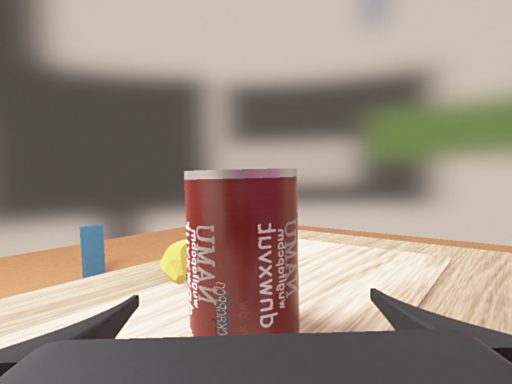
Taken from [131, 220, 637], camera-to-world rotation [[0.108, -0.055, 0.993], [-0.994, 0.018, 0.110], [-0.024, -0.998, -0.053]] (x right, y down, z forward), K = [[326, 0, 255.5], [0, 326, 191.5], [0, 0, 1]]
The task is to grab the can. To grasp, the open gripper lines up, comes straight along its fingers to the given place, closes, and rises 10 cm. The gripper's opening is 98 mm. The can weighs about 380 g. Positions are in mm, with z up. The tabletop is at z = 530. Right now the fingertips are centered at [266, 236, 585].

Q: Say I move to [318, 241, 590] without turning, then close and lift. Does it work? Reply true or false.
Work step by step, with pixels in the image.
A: Open fingertips: [172, 256] and [339, 252]
Their height above the table: 60 mm
Way in: clear.
The fingers overlap it by 8 mm from their tips.
They only catch its edge, so the first finger pushes it aside.
Answer: false

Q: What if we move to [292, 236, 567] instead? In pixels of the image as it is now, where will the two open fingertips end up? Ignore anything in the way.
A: [165, 314] and [357, 309]
